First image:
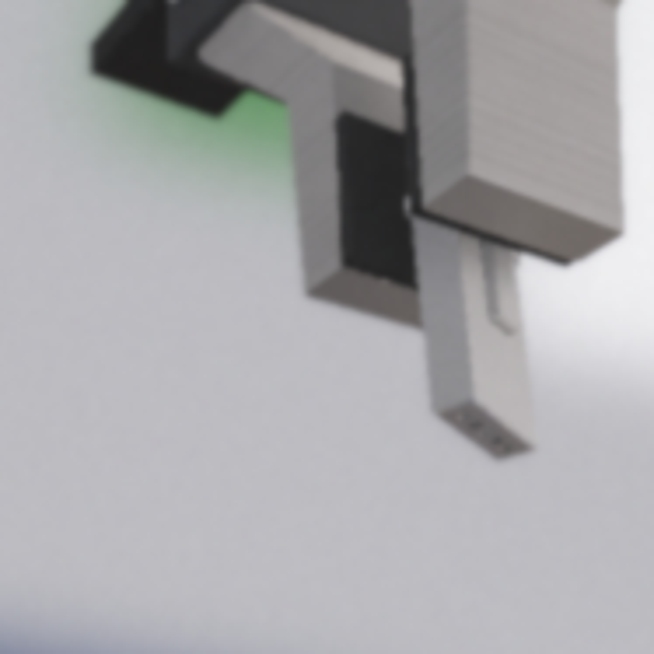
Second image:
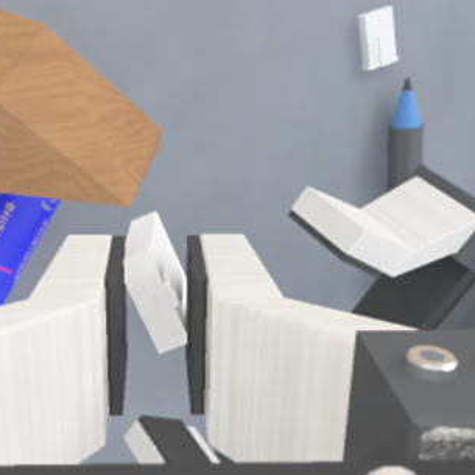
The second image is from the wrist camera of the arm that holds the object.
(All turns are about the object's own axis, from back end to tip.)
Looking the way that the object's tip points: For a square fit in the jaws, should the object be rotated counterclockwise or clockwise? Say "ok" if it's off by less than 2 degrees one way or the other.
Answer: Clockwise

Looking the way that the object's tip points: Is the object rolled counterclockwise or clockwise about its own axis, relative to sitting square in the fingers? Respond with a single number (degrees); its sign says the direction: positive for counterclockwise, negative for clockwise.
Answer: 23

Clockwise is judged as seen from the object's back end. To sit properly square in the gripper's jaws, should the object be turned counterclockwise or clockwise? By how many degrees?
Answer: 23 degrees clockwise

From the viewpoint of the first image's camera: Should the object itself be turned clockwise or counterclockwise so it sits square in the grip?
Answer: Counterclockwise
